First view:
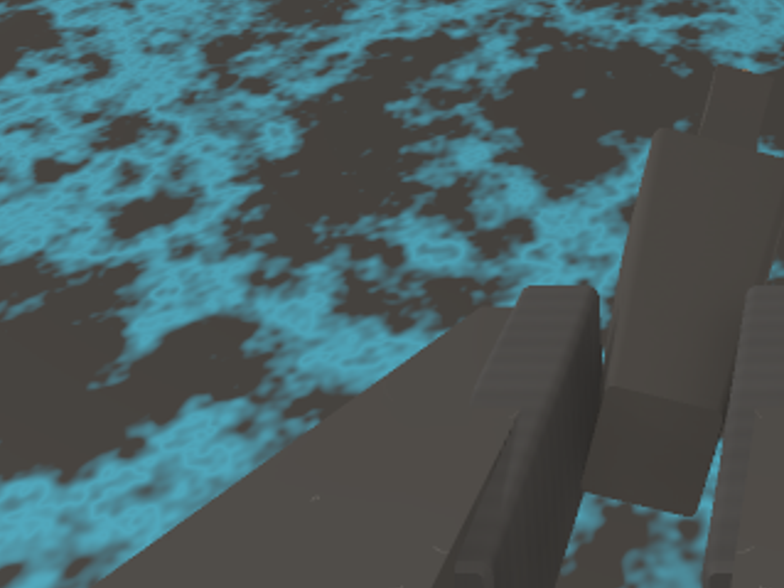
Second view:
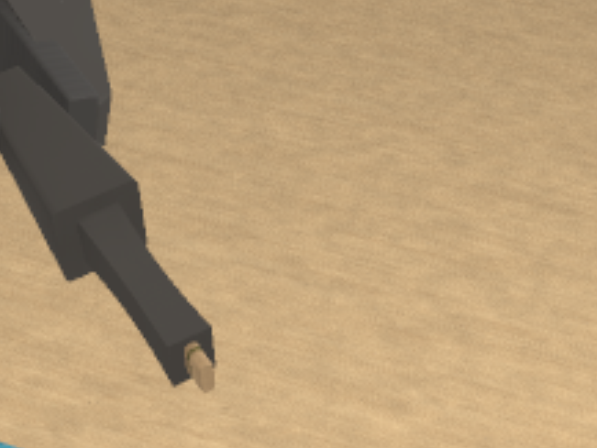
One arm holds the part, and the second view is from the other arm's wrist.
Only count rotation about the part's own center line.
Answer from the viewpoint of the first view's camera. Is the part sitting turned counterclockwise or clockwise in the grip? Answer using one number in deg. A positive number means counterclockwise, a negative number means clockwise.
-15
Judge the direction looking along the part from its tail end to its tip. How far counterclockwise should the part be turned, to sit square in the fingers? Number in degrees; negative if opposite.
+15
